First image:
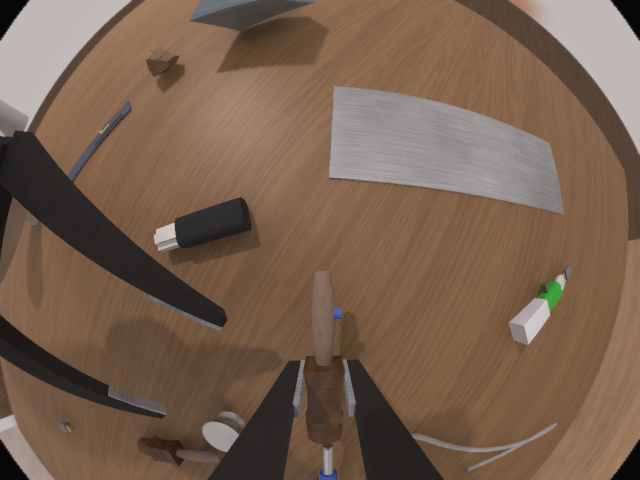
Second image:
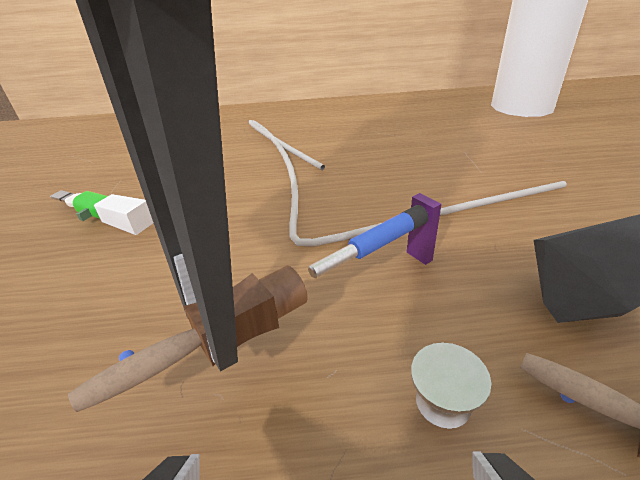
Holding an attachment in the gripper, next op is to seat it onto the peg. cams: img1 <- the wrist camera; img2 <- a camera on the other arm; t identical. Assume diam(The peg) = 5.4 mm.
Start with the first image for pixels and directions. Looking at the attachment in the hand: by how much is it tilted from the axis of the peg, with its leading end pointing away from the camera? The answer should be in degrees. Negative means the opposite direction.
+0.5

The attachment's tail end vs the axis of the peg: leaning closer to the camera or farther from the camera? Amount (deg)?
0.5 deg closer

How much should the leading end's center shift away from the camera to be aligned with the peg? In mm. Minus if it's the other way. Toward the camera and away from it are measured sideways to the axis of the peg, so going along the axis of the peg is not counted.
-0.1

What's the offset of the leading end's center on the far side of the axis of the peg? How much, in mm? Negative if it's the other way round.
+0.1
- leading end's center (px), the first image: (324, 433)
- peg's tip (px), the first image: (327, 445)
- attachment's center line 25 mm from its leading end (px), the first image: (324, 388)
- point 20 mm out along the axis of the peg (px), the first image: (327, 413)
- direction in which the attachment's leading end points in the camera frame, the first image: [0.01, 0.99, -0.10]
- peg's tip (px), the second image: (311, 272)
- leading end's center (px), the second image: (295, 284)
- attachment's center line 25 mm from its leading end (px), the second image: (232, 318)
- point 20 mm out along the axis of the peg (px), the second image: (264, 297)
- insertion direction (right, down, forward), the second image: [0.79, -0.39, 0.46]
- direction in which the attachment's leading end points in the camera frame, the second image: [0.80, -0.39, 0.47]
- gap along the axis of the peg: 7.8 mm
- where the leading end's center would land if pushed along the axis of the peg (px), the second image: (313, 274)
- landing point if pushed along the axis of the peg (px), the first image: (324, 445)

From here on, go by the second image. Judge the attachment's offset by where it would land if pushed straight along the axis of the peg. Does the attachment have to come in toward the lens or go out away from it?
out

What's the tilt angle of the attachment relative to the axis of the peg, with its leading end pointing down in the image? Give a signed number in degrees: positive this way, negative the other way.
+0.4

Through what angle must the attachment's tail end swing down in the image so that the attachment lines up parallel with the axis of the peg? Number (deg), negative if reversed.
+0.4
